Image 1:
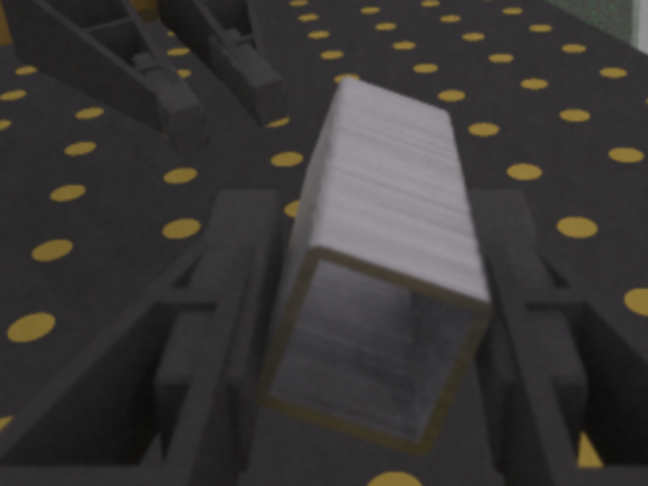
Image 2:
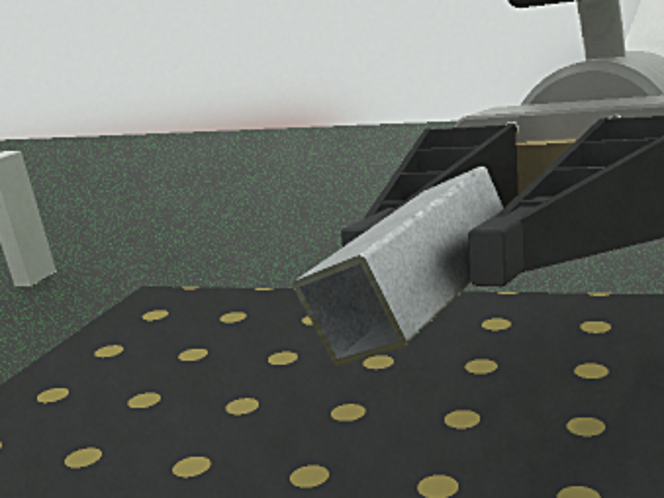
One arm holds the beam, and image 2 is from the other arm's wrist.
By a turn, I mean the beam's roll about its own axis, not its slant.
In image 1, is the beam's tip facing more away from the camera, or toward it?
Away

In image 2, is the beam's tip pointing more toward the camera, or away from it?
Toward

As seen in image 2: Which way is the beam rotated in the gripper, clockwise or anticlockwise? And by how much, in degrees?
Anticlockwise, 20°
